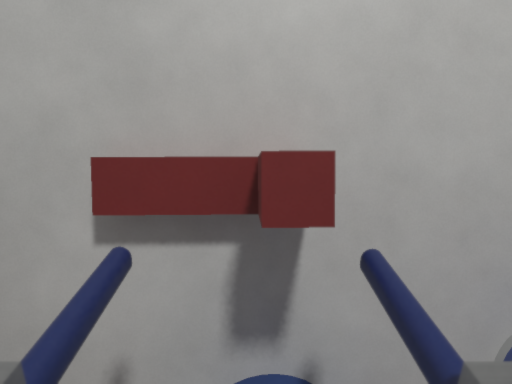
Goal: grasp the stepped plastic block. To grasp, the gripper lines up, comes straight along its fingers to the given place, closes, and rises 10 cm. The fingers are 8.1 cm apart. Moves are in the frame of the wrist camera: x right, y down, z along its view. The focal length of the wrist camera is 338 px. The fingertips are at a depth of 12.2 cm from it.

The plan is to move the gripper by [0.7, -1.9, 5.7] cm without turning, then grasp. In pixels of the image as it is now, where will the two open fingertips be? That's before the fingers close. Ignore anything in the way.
[186, 199] and [339, 201]

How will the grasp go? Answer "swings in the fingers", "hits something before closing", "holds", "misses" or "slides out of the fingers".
hits something before closing
